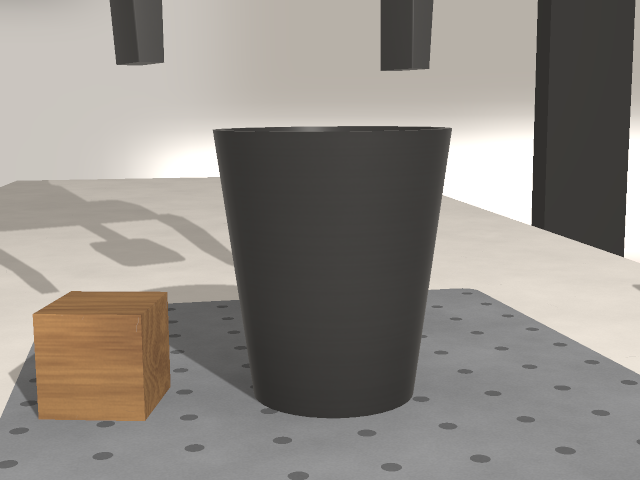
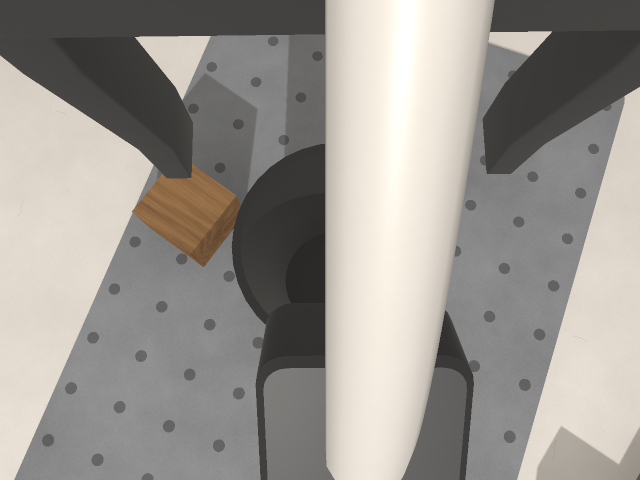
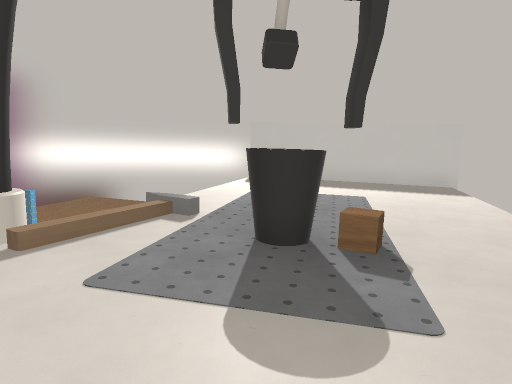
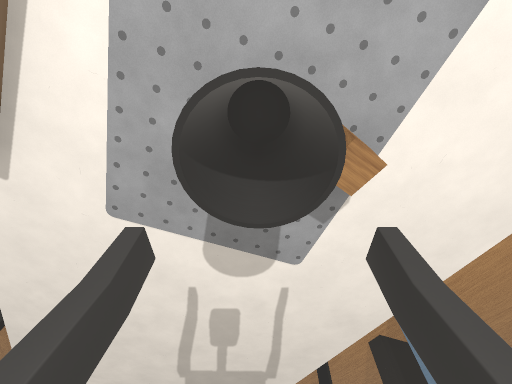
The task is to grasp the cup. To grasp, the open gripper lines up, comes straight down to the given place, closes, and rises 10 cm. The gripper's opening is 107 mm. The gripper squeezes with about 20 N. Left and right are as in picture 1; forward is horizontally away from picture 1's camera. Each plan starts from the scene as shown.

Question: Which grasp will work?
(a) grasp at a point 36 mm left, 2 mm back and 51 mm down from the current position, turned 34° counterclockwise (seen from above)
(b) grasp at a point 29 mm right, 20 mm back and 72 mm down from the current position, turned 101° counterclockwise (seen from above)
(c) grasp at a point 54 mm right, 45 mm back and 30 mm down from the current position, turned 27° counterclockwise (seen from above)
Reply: (b)

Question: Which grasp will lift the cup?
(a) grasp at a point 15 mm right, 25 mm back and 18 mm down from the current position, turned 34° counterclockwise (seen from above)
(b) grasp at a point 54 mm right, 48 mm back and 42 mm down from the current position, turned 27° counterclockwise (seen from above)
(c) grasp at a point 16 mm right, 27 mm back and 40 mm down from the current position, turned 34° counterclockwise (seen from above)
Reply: (c)

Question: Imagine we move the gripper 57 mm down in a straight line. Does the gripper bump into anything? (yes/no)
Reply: no

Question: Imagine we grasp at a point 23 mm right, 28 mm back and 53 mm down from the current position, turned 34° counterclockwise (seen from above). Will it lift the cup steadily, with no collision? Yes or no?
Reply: Yes

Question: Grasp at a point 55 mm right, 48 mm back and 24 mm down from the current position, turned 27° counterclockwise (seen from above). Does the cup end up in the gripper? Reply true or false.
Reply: false

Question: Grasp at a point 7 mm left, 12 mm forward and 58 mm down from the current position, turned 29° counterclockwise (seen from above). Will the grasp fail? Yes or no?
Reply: Yes

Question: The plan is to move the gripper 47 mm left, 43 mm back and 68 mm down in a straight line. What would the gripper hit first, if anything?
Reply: The cup

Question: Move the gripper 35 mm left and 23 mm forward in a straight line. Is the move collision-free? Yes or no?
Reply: Yes

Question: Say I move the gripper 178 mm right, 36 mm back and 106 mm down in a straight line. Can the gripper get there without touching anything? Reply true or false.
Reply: false
